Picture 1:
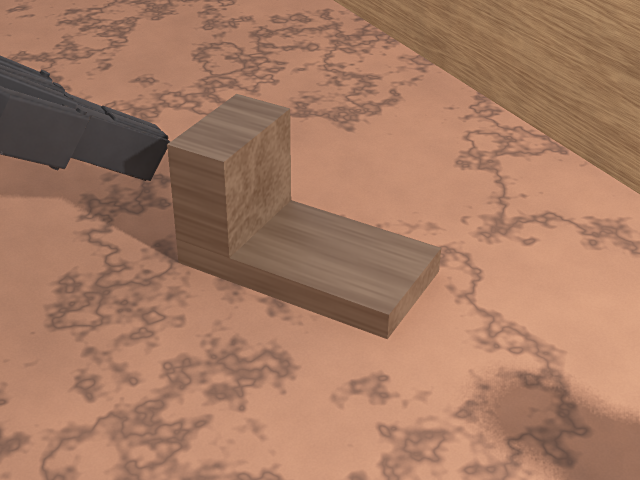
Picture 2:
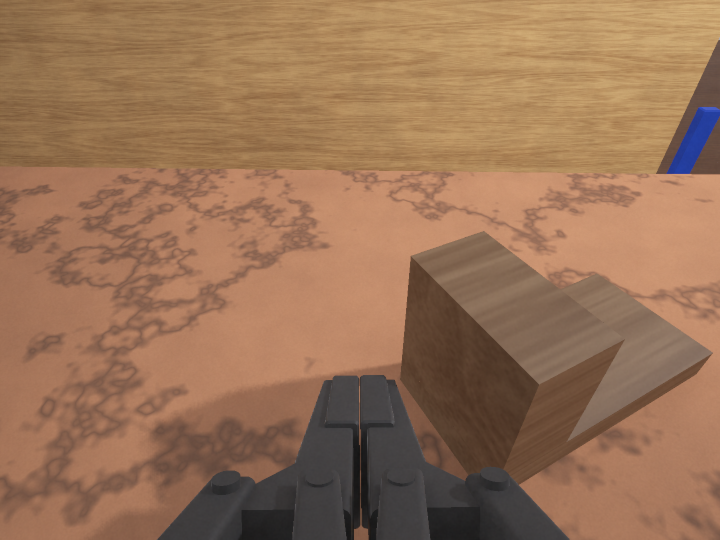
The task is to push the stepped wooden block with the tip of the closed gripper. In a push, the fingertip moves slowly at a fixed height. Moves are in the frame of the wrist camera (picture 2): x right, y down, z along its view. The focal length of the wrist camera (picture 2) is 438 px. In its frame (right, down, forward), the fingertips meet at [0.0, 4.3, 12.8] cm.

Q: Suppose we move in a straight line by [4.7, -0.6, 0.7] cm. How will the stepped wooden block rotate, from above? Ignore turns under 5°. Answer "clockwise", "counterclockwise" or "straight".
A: counterclockwise

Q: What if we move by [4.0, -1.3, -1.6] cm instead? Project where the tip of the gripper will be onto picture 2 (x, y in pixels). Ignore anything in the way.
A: [514, 387]

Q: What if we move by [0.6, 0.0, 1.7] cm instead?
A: [376, 399]
